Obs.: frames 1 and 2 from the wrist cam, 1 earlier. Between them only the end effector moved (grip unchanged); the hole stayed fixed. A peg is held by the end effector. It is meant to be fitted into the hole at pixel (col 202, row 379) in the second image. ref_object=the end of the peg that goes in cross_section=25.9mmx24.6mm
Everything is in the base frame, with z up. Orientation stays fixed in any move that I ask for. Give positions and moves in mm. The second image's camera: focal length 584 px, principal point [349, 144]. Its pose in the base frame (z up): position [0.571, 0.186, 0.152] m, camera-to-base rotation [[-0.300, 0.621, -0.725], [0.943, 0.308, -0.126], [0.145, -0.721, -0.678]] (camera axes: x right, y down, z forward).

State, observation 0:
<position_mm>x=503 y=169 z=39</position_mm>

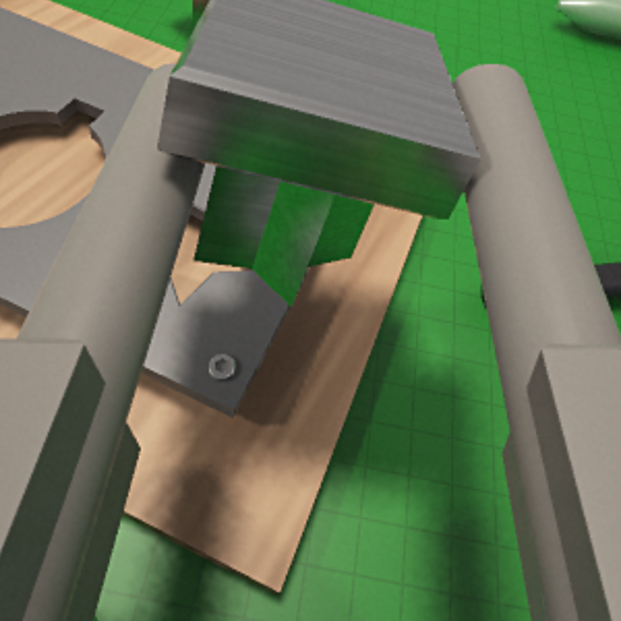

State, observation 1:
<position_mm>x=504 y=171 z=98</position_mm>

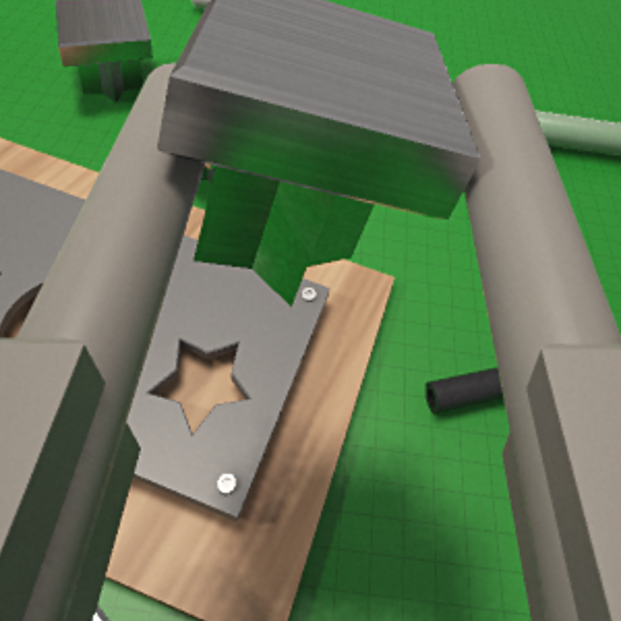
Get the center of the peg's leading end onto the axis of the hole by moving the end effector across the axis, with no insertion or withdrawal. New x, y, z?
x=494 y=151 z=98

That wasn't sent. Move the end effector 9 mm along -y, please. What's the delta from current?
x=0 y=-9 z=0

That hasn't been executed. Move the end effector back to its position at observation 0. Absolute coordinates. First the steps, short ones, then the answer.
Now at x=504 y=171 z=98
Move by x=-1 y=-2 z=-59
x: 504 - 1 = 503
y: 171 - 2 = 169
z: 98 - 59 = 39
Answer: x=503 y=169 z=39
